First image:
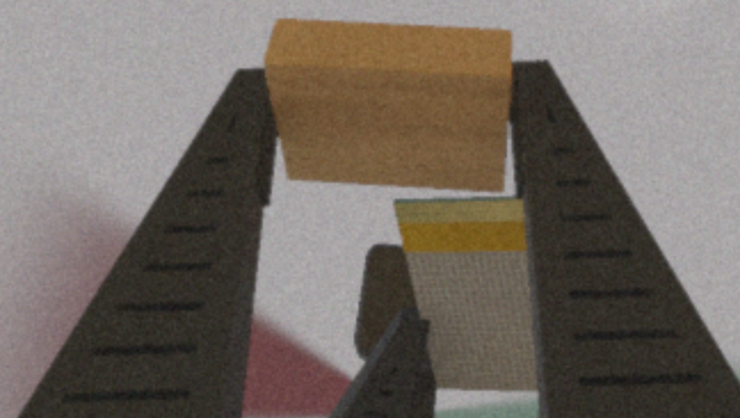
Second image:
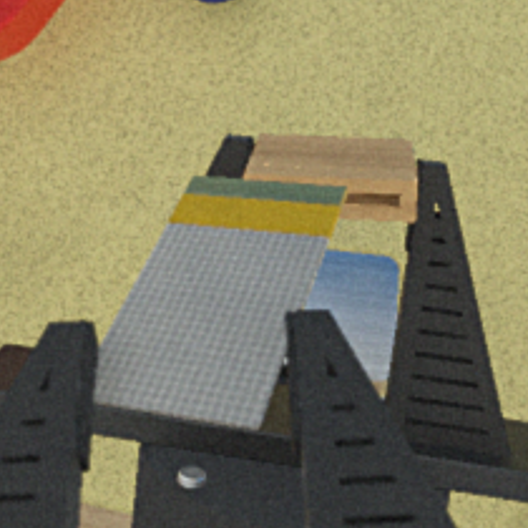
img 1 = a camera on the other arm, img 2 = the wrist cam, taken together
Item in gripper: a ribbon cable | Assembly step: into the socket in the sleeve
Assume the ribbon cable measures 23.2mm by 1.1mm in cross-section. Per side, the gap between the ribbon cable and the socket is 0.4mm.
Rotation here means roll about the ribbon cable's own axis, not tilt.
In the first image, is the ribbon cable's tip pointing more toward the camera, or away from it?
toward

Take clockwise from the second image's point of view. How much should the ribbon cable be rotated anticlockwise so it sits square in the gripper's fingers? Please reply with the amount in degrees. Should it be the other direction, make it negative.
-9.5

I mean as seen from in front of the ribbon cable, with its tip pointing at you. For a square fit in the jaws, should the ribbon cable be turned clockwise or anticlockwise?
anticlockwise

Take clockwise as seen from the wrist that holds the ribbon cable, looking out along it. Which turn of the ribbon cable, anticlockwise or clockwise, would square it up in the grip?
clockwise

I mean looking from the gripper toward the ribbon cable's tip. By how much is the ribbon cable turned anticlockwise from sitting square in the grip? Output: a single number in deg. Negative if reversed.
9.5
